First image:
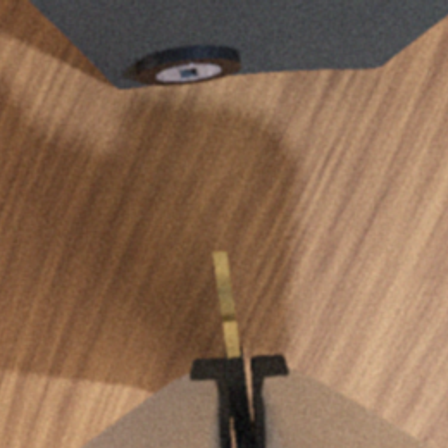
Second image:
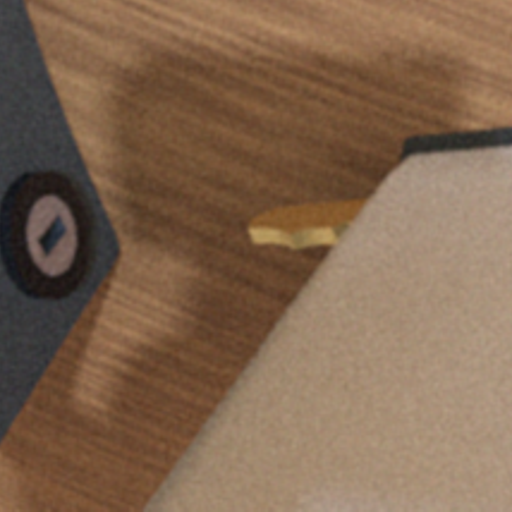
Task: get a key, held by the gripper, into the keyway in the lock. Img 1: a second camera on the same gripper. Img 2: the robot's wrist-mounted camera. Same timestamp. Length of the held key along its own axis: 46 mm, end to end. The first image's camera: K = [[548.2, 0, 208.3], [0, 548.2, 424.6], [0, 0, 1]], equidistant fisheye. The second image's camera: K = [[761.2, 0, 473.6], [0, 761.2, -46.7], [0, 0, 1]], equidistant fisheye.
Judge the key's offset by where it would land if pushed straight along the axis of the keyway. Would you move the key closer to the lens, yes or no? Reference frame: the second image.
No
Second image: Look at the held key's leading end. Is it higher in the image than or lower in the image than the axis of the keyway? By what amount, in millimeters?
0 mm
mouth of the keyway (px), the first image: (188, 73)
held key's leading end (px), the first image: (219, 251)
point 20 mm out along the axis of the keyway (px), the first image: (200, 167)
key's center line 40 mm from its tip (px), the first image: (244, 435)
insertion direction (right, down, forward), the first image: [-0.12, -0.92, -0.39]
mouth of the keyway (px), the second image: (52, 235)
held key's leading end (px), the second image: (253, 231)
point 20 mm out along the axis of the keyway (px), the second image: (155, 236)
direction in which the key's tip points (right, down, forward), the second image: [-0.98, 0.17, 0.10]
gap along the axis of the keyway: 37 mm
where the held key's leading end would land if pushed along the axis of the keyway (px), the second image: (42, 233)
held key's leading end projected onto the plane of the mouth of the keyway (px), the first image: (197, 69)
